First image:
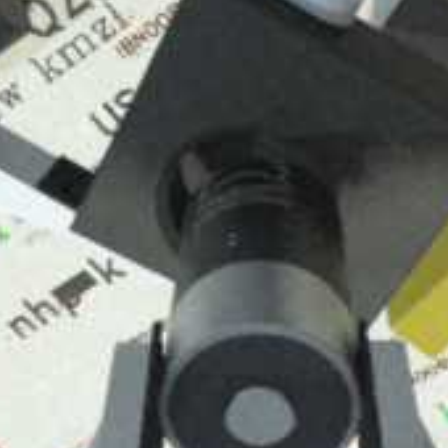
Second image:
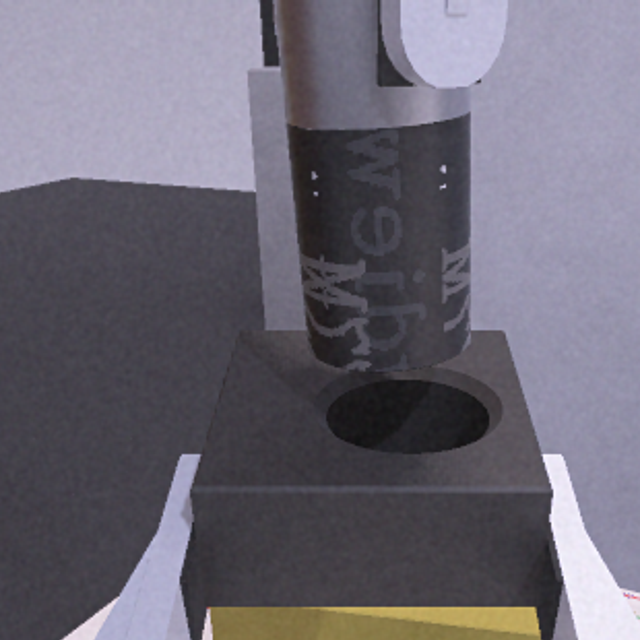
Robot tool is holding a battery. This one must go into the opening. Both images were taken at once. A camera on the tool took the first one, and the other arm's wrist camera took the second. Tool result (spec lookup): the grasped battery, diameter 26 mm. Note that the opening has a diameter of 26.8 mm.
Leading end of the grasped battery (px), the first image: (262, 231)
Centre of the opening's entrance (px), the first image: (244, 210)
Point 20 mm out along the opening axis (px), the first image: (232, 269)
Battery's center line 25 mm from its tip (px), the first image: (261, 310)
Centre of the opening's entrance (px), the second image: (408, 405)
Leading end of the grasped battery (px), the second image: (389, 342)
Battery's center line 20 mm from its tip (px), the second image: (383, 214)
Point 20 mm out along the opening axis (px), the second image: (411, 287)
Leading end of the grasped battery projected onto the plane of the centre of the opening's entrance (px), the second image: (388, 397)
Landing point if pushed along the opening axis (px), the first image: (267, 203)
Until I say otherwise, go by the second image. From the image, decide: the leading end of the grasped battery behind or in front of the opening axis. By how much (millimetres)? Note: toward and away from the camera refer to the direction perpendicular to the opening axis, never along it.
3 mm behind
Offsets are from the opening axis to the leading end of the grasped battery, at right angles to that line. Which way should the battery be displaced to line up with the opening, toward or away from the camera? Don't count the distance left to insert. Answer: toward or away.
toward
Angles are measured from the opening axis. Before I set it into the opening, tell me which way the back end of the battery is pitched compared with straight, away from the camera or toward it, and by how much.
Away from the camera by 3°
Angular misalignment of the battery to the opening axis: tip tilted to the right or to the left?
Right
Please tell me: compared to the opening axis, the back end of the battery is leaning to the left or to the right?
Left
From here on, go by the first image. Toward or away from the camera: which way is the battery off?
Toward the camera
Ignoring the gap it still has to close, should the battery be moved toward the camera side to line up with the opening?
No
